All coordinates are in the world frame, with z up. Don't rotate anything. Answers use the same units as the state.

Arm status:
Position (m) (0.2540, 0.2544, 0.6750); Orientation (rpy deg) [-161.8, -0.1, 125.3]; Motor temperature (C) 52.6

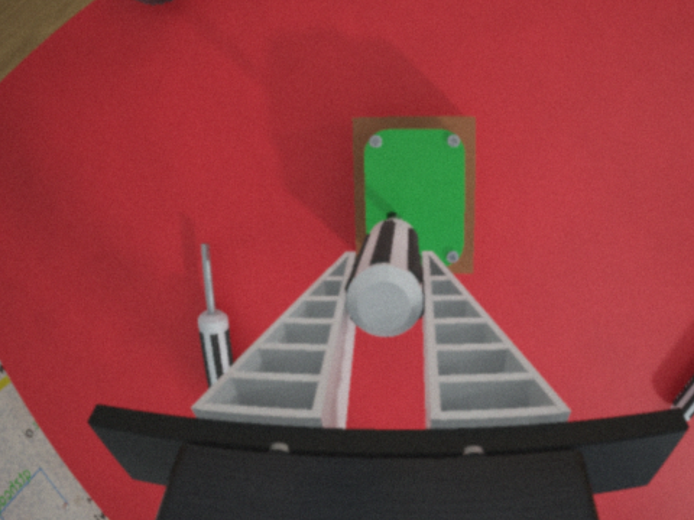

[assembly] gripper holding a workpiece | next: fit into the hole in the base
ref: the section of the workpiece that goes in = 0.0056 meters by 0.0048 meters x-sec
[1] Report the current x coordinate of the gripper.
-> 0.2540 m
